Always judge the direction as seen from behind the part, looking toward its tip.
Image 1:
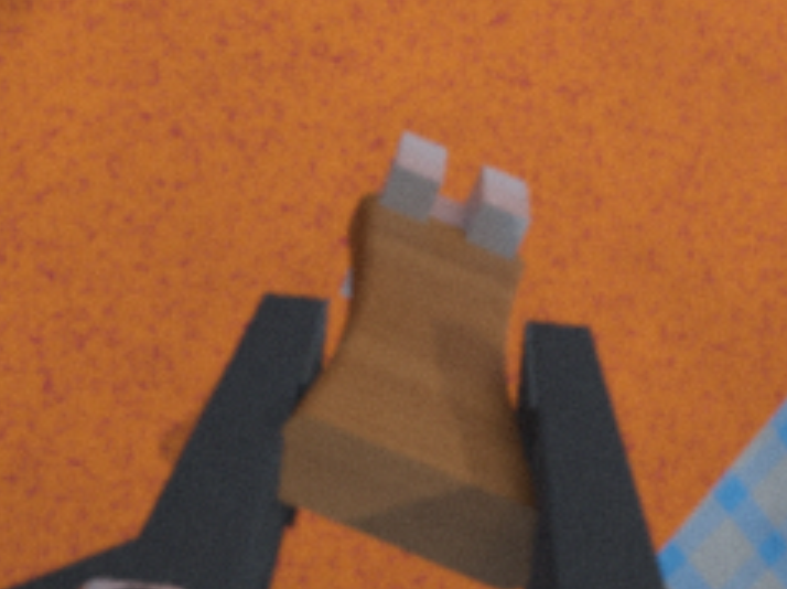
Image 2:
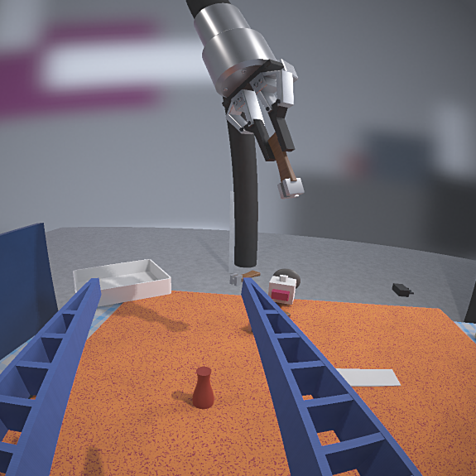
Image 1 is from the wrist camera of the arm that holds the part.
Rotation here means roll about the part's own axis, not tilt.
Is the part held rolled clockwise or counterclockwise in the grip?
Clockwise

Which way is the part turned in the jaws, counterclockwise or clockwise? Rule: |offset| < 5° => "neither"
Clockwise
